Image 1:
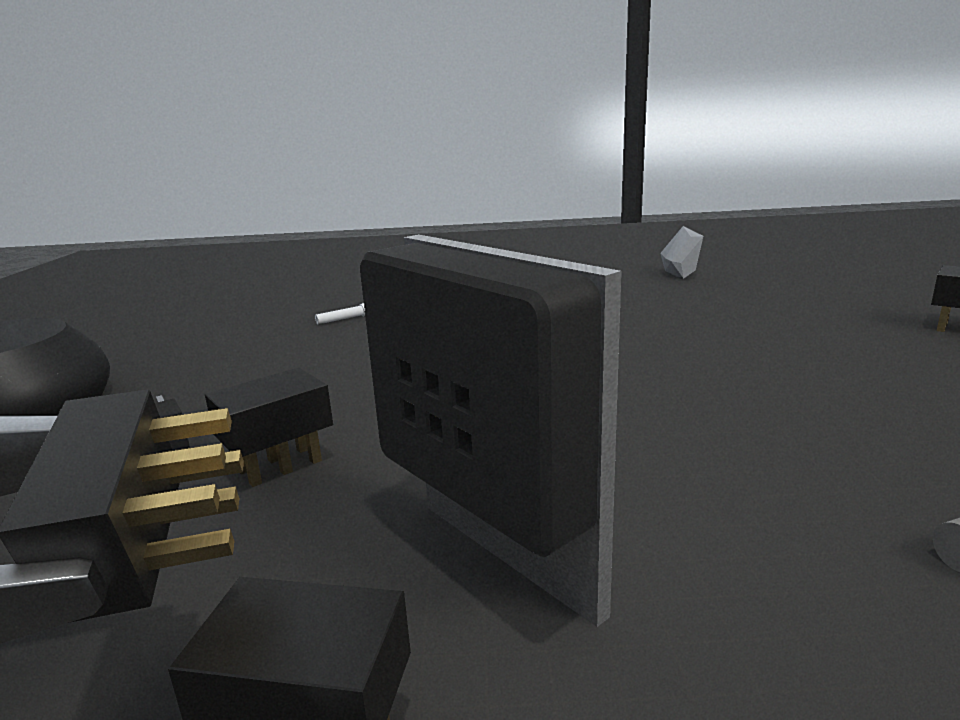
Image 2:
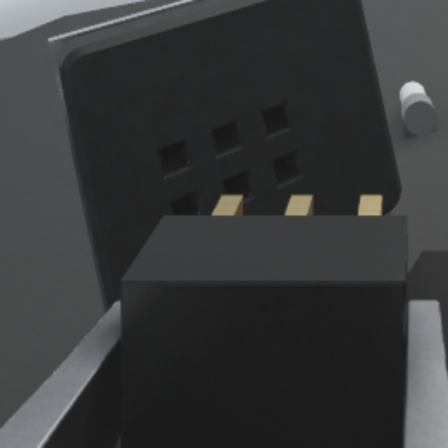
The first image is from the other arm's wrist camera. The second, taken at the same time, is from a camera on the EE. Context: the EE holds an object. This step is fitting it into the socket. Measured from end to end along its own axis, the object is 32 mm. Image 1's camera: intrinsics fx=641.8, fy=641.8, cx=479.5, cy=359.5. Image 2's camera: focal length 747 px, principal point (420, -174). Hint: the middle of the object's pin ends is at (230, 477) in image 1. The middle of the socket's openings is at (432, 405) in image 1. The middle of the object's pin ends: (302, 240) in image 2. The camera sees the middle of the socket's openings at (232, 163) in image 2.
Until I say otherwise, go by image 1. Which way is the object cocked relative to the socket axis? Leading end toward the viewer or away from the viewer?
Toward
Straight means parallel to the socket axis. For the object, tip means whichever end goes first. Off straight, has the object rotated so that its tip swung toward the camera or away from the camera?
Toward the camera
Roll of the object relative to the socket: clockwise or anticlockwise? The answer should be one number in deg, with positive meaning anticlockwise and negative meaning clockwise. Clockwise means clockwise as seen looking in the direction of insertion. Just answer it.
-12.0
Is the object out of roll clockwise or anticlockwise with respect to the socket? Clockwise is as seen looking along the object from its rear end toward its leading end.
Clockwise
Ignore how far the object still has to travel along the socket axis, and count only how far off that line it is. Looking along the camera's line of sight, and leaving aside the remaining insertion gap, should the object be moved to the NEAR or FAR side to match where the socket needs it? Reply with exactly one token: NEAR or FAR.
FAR
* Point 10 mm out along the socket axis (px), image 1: (399, 418)
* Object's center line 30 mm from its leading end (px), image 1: (72, 503)
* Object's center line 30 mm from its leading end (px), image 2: (266, 365)
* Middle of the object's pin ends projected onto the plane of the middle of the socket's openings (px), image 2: (233, 158)
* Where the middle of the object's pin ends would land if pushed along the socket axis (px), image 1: (432, 402)
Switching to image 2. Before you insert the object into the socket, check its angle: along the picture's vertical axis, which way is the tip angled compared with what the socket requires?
Up
